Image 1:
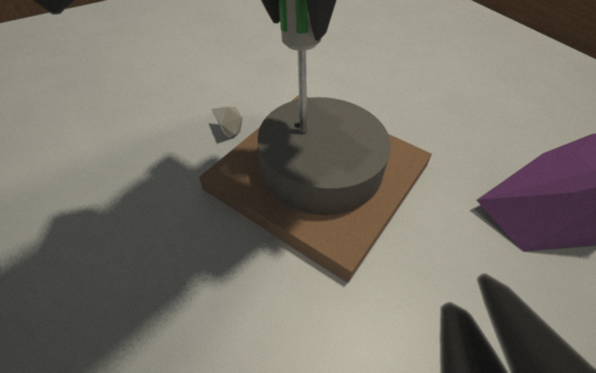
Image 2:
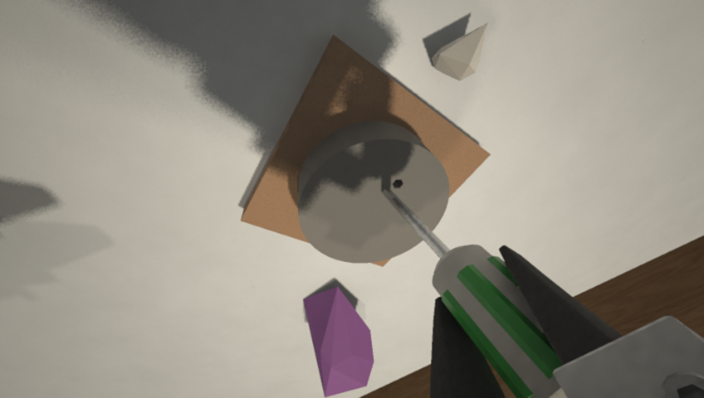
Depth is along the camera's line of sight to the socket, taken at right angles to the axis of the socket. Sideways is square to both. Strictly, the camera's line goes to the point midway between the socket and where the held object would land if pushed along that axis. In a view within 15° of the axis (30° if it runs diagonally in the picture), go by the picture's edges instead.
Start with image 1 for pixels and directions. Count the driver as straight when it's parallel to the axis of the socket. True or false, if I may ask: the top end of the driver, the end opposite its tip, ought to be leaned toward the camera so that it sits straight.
True

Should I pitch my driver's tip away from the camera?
Yes.

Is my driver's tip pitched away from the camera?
No.

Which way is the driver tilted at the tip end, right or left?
Right

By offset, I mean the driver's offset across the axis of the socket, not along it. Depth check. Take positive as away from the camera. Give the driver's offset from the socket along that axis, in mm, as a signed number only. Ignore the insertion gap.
-6

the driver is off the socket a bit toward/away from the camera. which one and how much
toward, 6 mm

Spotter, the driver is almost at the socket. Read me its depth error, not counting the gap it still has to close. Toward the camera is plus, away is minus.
+6 mm

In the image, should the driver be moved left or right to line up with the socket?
Left

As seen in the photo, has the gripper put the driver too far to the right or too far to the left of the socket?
It has put it too far to the right.
